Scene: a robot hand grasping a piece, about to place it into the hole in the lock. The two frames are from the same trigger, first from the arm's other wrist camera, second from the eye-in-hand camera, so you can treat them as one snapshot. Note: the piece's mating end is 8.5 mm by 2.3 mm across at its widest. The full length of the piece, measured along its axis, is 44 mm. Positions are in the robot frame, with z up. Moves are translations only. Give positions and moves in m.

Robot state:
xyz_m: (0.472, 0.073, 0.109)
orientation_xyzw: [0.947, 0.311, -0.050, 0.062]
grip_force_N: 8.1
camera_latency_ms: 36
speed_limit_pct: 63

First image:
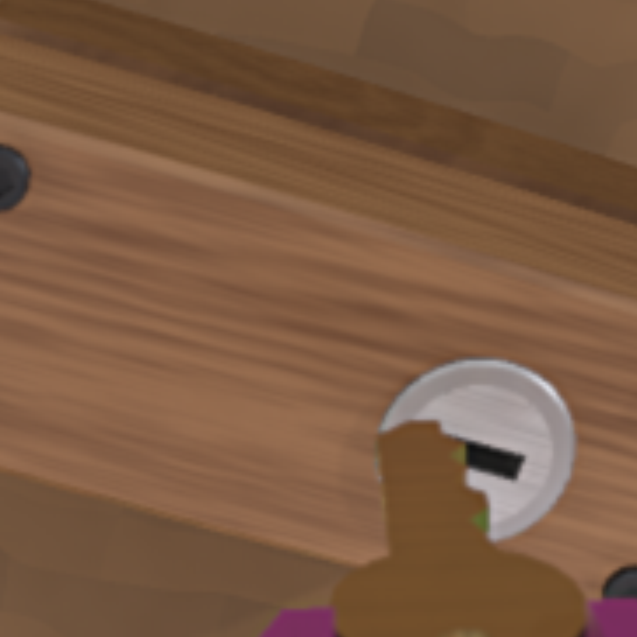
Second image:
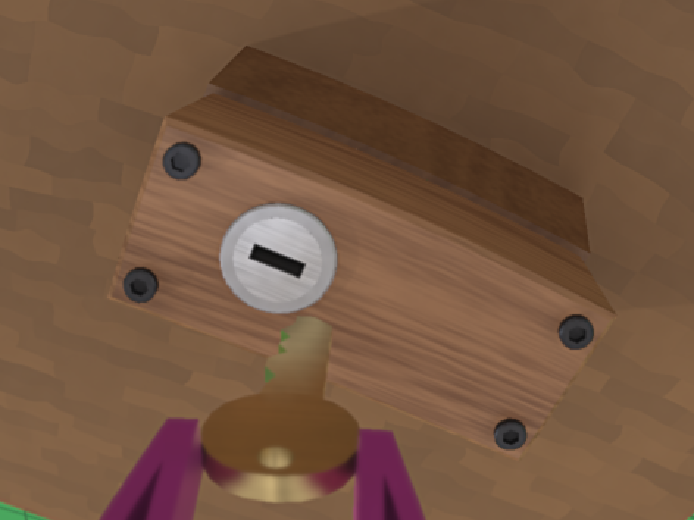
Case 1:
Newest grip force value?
8.1 N
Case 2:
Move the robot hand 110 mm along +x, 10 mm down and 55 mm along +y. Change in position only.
(0.110, 0.055, -0.010)
